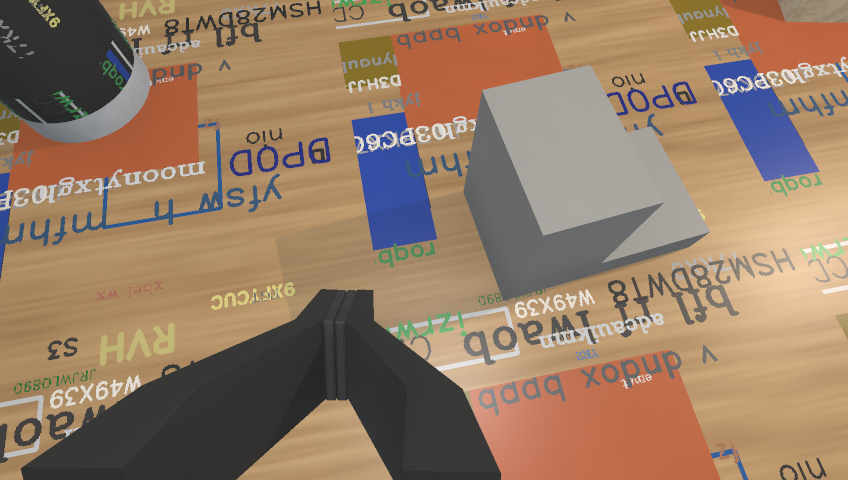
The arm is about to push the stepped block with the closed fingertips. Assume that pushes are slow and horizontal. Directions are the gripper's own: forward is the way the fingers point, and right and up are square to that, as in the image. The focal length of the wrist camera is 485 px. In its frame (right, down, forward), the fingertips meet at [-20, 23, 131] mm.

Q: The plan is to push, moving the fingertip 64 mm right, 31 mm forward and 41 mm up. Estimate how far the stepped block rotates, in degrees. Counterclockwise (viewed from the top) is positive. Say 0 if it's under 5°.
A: 0
